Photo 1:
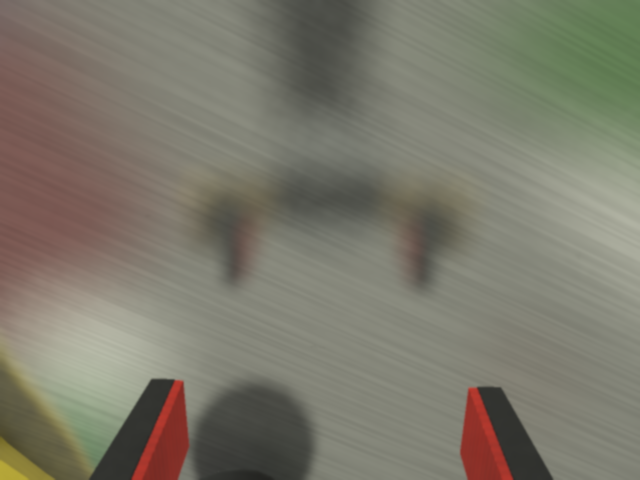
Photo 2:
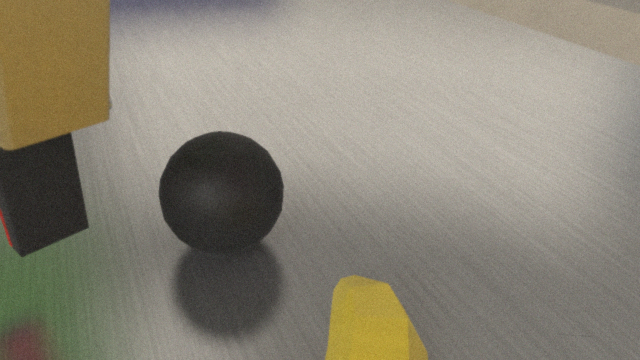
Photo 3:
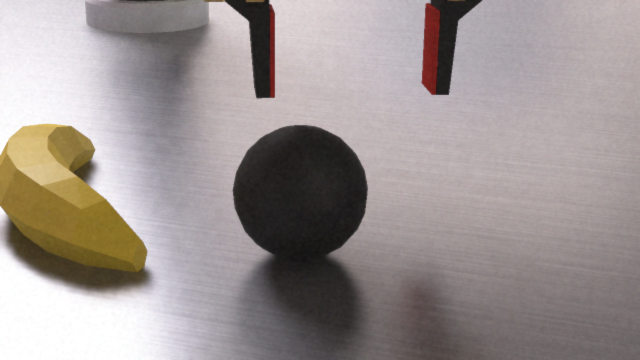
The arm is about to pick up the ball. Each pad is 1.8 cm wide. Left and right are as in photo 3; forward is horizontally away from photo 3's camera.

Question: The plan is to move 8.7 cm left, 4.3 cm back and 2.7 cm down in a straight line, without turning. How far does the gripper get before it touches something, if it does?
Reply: About 7.6 cm
